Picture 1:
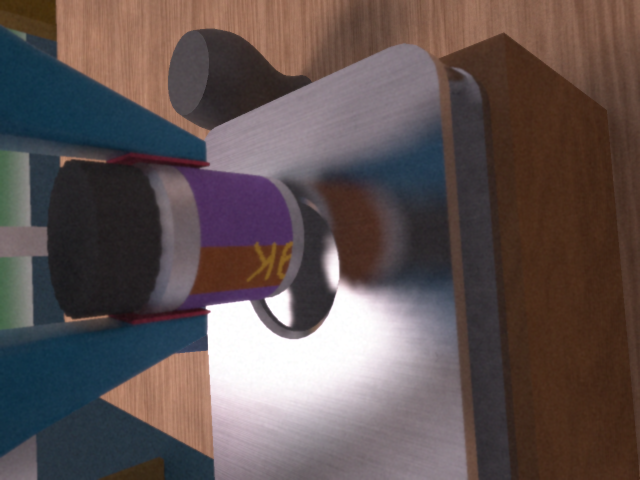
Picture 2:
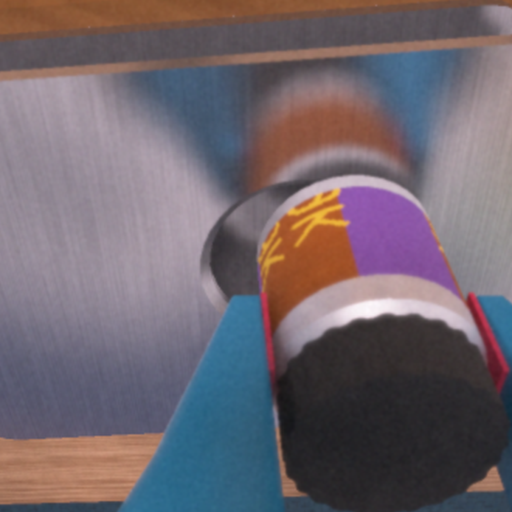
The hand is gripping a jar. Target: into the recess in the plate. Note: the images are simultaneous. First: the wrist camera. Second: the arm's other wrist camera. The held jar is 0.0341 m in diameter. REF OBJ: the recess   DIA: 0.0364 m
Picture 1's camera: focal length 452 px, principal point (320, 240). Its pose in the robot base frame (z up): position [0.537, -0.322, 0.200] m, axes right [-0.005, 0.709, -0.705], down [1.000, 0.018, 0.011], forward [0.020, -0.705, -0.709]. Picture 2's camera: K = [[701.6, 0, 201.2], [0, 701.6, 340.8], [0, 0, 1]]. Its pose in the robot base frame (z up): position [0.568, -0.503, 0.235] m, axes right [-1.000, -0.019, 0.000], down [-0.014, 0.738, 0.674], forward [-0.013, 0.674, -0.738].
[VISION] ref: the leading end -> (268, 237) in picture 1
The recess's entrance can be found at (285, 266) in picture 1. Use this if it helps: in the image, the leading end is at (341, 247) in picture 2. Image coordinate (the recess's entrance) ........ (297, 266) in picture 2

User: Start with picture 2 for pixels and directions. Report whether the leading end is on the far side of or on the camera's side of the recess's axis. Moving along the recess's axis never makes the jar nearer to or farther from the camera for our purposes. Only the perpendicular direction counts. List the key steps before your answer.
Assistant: Picture 2: leading end at (341, 247), recess at (297, 266)
Picture 1: leading end at (268, 237), recess at (285, 266)
Let g be the gap along the axis, d the offset away from picture 2's camera, and s the offset to the right in picture 2
s ≈ 9.4 mm
In picture 2 it looks -2.3 mm out along the axis: 0.6 g + 0.8 d - 0.04 s = -2.3
In picture 1 it looks 4.3 mm out along the axis: 0.76 g - 0.64 d + 0.13 s = 4.3
Solving: g = 1.2 mm, d = -3.3 mm
Final answer: camera's side
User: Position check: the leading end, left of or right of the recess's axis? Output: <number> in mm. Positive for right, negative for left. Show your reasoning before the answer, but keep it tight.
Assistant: Leading end at (341, 247), recess at (297, 266)
Gap along the axis ≈ 1.3 mm
Pushed straight in, it lands at (340, 243)
Its miss has a component of 47.0 px right
Scale that way ≈ 5.01 px/mm
Offset = 47.0 / 5.01 = 9.4 mm
Final answer: 9.4
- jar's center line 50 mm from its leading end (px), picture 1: (76, 239)
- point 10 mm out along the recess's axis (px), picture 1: (256, 268)
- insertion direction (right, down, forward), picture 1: [0.71, -0.01, 0.71]
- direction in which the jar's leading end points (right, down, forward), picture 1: [0.71, -0.01, 0.71]
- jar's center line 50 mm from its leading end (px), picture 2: (392, 443)
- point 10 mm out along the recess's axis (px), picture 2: (303, 297)
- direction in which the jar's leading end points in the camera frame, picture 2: [0.00, -0.67, 0.74]
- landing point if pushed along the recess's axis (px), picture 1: (271, 237)
